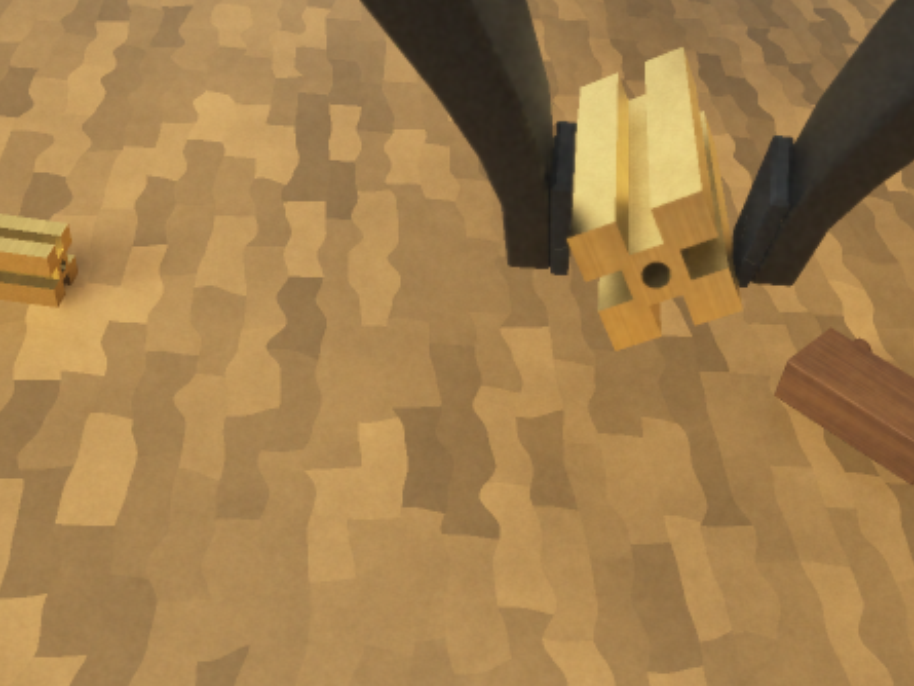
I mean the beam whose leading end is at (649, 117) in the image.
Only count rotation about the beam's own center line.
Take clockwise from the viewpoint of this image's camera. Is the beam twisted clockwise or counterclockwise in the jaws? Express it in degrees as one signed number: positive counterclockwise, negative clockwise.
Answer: +25
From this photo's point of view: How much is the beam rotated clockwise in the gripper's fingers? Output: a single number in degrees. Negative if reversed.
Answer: -25
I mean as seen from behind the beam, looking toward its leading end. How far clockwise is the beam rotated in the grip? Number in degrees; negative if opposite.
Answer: -25
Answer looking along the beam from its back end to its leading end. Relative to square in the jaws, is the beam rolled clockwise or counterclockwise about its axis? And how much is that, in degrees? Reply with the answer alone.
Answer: counterclockwise, 25°
